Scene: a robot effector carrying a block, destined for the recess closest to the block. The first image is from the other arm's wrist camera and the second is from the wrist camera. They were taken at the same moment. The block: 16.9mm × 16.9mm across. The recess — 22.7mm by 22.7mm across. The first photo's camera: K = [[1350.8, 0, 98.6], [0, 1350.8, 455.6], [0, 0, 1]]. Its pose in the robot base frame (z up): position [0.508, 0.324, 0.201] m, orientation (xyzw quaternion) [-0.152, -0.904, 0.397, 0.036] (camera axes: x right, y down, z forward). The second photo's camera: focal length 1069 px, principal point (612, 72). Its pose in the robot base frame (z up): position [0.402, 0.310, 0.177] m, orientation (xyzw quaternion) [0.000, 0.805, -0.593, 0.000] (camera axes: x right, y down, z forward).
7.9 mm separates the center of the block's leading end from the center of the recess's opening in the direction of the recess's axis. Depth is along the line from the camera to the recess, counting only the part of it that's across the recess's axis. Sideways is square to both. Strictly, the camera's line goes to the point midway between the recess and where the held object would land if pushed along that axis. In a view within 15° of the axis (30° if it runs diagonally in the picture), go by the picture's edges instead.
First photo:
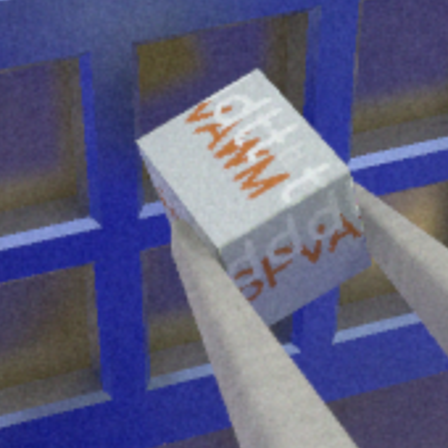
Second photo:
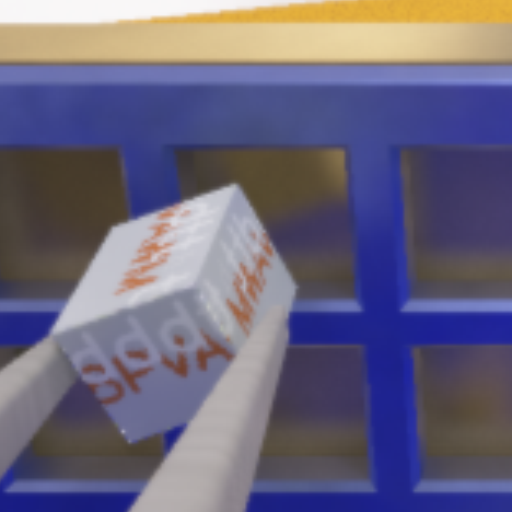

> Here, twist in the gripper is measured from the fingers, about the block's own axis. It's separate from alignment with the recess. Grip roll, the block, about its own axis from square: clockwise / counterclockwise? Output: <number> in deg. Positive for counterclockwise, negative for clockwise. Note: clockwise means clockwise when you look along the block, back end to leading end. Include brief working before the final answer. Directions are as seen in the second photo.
Across its leading end, its midline runs from (175, 204) to (237, 306)
Square in the fingers, that would run from (197, 200) to (217, 310)
So it's rolled about 19° counterclockwise
So: 19

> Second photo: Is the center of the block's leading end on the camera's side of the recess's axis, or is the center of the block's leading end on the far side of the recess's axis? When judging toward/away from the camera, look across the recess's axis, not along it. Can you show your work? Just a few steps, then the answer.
The second photo: leading end at (207, 257), recess at (264, 230)
The first photo: leading end at (213, 152), recess at (226, 115)
Let g be the gap along the axis, d the offset away from the second photo's camera, and s the offset to the right in the second photo
s ≈ -3.9 mm
In the second photo it looks 6.6 mm out along the axis: 0.51 g + 0.86 d + 0.02 s = 6.6
In the first photo it looks -4.1 mm across the axis (right is positive): -0.95 d + 0.31 s = -4.1
Solving: g = 8.0 mm, d = 3.0 mm
So: Far side

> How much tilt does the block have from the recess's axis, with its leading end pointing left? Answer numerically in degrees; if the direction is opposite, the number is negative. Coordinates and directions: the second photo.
9

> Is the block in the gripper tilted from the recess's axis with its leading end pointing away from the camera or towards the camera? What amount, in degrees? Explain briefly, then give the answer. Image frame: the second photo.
Leading end at (207, 257)
20 mm back along its center line: (164, 357)
If it were straight, that would be at (142, 340)
The difference has a component of 4.7 px away from the camera
At about 7.72 px/mm, that's 4.7 / 7.72 = 0.6 mm
Its back end leans asin(0.6 / 20) = 2° that way, so its leading end points towards the camera
So: 2° towards

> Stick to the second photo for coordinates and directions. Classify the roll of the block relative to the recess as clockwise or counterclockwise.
Counterclockwise

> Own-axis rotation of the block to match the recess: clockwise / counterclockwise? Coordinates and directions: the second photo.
Clockwise

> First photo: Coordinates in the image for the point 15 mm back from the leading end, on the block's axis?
(271, 223)

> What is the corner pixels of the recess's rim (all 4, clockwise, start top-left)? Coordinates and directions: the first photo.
(140, 50), (312, 15), (303, 173), (146, 209)

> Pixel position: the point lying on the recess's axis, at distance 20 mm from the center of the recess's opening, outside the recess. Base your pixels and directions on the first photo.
(289, 193)

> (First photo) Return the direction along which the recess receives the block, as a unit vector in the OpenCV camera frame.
[-0.30, -0.64, 0.71]

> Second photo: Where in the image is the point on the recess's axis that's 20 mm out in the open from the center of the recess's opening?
(211, 304)

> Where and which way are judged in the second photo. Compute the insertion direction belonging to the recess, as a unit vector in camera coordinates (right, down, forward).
[0.00, -0.30, 0.95]

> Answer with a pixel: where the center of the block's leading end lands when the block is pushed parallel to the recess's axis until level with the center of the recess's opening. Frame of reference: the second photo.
(228, 230)

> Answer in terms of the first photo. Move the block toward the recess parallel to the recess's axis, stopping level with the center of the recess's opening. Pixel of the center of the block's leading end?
(190, 123)

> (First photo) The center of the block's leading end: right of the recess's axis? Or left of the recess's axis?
Left

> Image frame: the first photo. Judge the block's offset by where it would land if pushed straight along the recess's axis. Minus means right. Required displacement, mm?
-4.2 mm
